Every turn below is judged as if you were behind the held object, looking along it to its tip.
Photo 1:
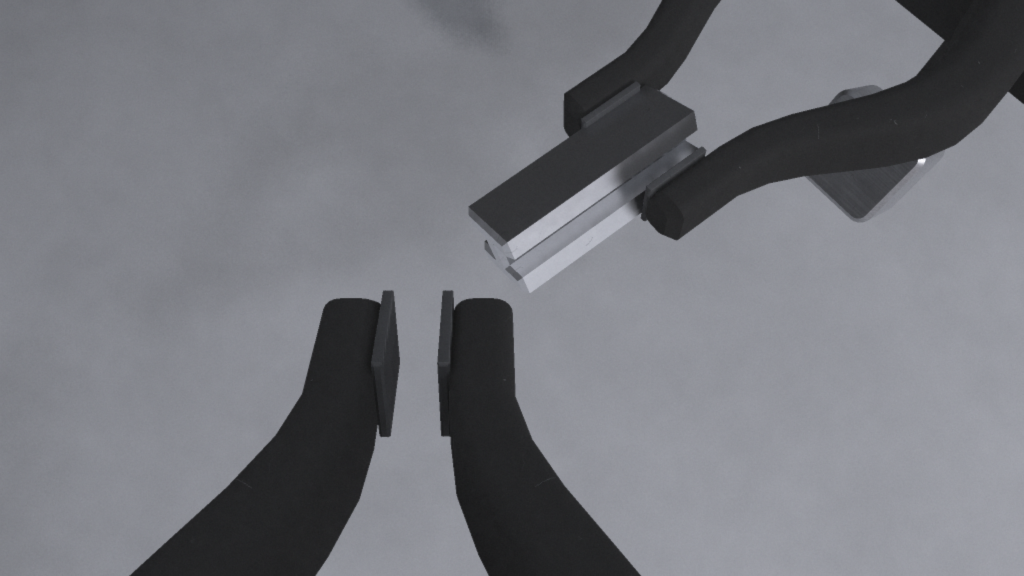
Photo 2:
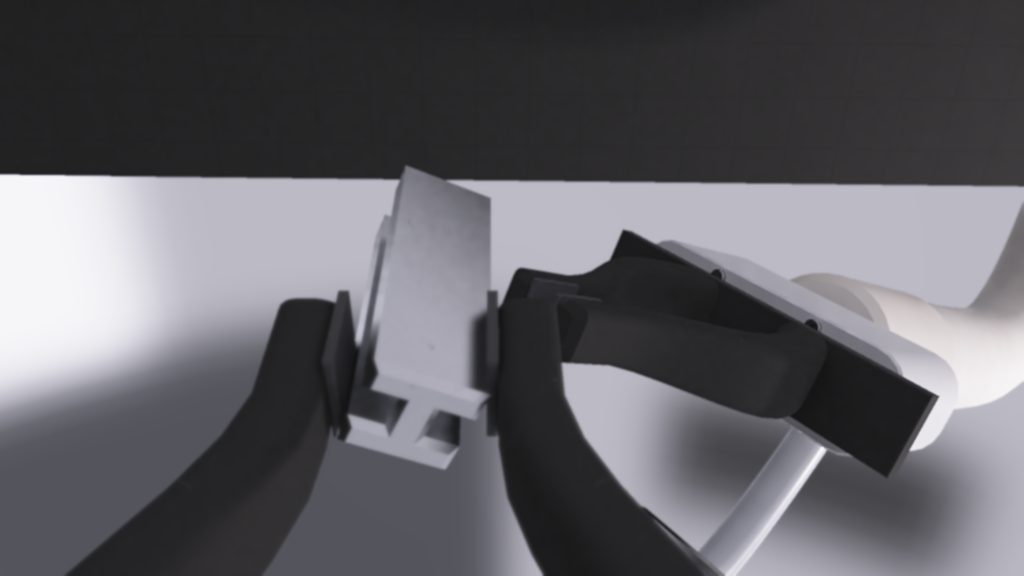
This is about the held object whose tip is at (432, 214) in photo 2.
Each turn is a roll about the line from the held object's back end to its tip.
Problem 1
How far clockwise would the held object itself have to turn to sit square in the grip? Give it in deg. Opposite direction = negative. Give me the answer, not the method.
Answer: -24
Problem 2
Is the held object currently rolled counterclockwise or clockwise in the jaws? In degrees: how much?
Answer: clockwise, 24 deg
